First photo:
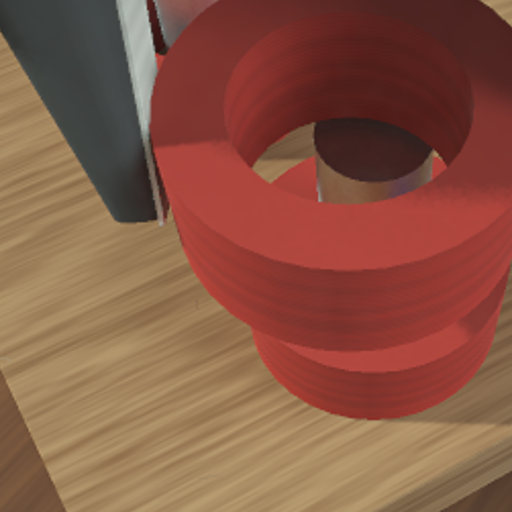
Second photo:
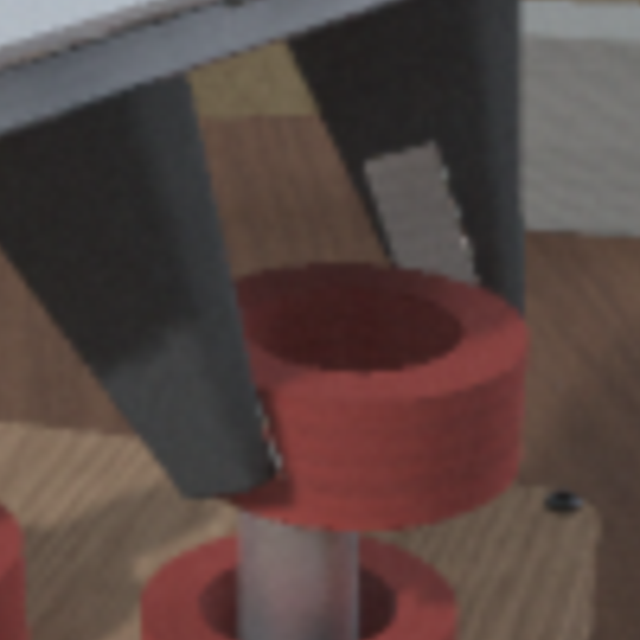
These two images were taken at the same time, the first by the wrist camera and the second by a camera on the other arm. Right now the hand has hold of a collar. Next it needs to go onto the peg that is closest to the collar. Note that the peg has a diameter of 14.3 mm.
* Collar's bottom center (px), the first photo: (349, 201)
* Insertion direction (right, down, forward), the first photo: [0.01, 0.43, 0.90]
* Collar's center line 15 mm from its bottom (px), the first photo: (348, 105)
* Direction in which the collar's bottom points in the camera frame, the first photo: [0.00, 0.42, 0.91]
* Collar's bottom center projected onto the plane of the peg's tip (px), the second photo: (349, 461)
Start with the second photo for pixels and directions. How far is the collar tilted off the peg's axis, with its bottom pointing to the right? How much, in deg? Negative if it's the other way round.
-1
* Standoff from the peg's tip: 0.10 cm
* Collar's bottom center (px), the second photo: (349, 453)
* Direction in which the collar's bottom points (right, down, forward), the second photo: [-0.02, 0.89, 0.45]
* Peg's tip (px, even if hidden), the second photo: (300, 424)
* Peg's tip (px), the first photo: (374, 133)
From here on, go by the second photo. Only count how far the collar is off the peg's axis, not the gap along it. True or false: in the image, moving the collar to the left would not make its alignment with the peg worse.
True
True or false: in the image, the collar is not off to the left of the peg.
True
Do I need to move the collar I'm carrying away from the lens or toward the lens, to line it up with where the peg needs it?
I need to move it away from the lens.
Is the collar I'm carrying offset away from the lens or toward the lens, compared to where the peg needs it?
It's offset toward the lens.
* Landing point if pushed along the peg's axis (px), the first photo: (350, 206)
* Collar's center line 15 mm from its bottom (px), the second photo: (354, 330)
